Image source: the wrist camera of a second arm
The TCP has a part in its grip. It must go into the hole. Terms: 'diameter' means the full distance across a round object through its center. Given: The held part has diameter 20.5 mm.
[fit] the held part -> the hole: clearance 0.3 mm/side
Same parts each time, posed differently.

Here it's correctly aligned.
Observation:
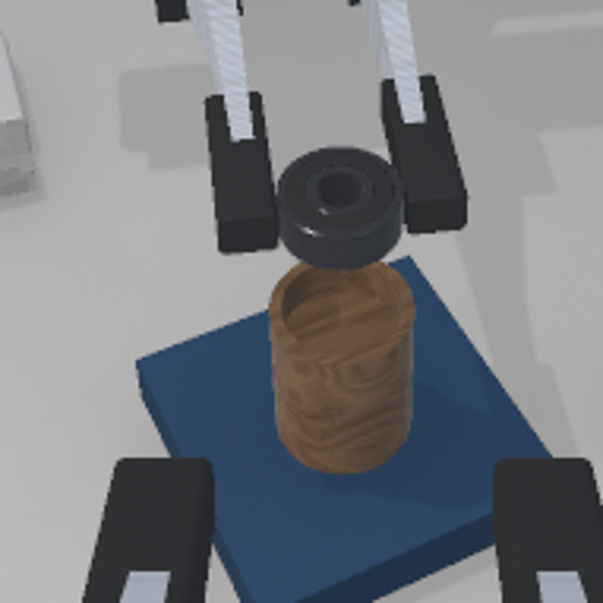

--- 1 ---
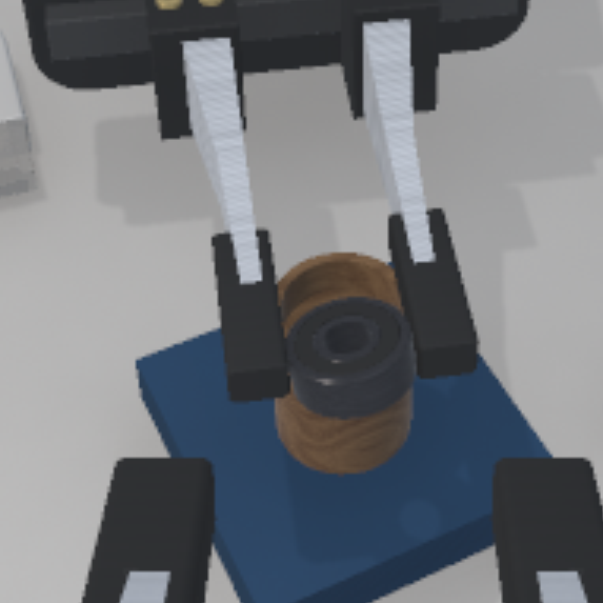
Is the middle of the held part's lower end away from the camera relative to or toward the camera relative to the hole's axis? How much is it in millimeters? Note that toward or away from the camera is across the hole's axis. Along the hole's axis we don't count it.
Toward, 16.3 mm

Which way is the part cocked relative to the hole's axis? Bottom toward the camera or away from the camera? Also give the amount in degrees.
Toward, 10 degrees
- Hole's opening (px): (341, 306)
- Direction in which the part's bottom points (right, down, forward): [0.15, 0.85, 0.51]

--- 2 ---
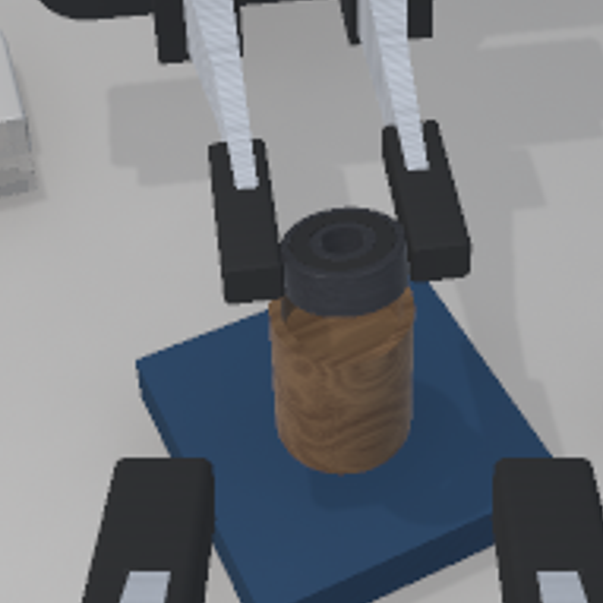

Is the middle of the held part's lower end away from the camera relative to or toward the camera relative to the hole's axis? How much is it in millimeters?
Toward, 5.3 mm

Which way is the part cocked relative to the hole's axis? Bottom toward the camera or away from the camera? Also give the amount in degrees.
Toward, 14 degrees
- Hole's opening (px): (341, 306)
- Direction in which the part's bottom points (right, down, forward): [0.08, 0.89, 0.45]

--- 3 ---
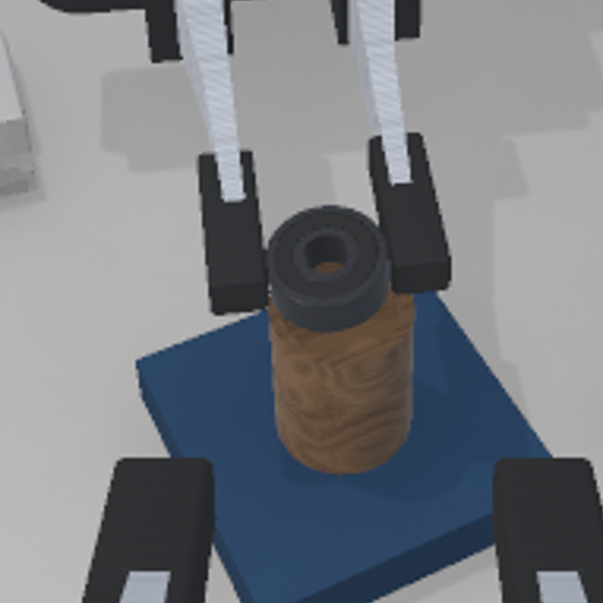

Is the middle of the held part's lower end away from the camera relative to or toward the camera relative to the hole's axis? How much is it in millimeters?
Toward, 0.1 mm

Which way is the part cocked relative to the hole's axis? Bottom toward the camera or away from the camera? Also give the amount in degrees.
Away, 6 degrees
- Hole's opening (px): (341, 306)
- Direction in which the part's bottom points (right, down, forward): [0.08, 0.68, 0.73]

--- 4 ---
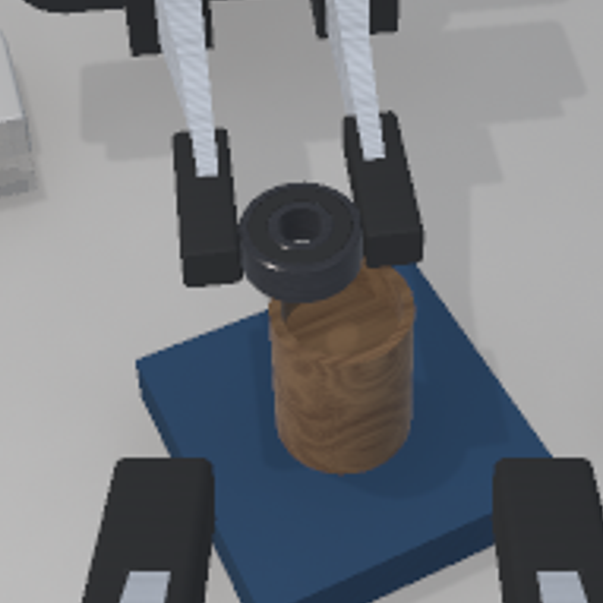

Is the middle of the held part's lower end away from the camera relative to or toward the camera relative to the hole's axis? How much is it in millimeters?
Away, 2.8 mm

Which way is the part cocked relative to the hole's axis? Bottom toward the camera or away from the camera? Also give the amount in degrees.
0 degrees
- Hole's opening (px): (341, 306)
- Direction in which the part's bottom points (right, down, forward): [0.01, 0.76, 0.65]
